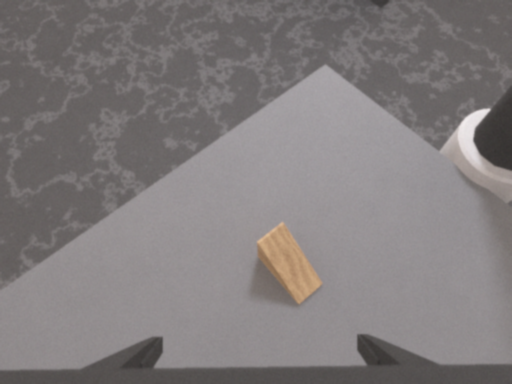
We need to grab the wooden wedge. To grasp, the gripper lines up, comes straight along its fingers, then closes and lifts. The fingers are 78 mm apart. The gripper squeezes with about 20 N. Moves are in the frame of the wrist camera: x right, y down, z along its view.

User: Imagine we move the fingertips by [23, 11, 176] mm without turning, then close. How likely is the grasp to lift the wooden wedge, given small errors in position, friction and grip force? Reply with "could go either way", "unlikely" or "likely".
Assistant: could go either way

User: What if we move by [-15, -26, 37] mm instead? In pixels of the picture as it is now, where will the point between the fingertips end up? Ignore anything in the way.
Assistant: [229, 262]

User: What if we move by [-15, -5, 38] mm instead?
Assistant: [228, 304]

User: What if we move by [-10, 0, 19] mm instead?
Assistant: [236, 326]

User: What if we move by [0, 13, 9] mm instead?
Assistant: [259, 364]
